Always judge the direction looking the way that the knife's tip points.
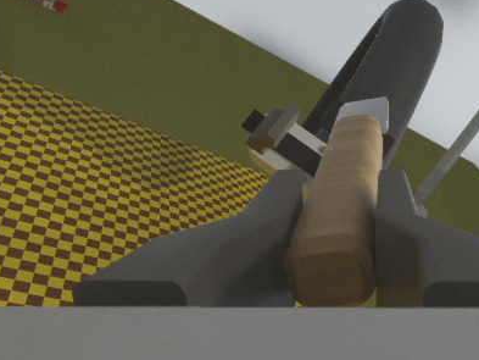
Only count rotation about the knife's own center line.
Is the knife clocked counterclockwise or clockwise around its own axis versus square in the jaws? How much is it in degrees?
Counterclockwise, 9.2°
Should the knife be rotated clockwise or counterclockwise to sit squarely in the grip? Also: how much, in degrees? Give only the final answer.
Clockwise, 9.2°
